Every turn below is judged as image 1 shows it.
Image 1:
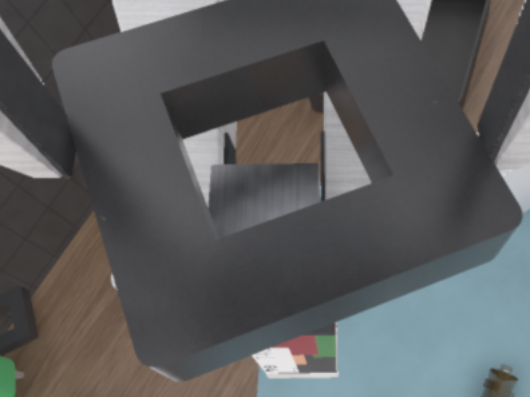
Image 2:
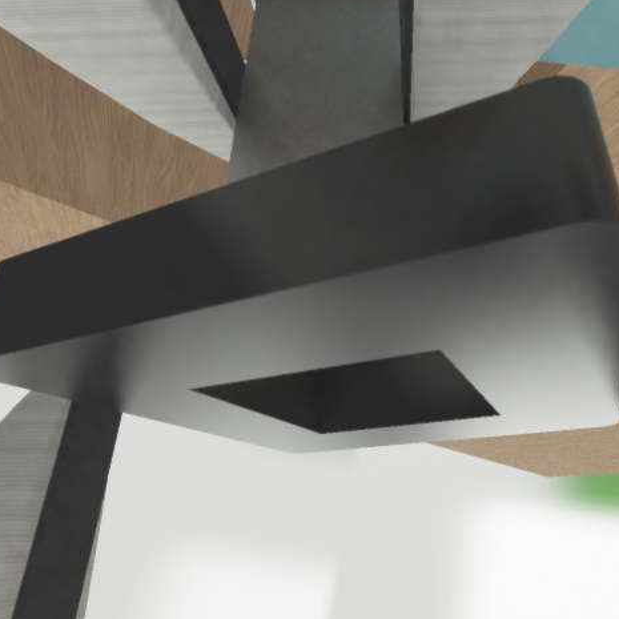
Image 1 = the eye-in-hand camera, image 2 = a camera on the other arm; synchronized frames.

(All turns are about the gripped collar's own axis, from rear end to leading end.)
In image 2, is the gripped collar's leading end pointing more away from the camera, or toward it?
away
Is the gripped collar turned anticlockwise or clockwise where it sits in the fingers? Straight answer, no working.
anticlockwise
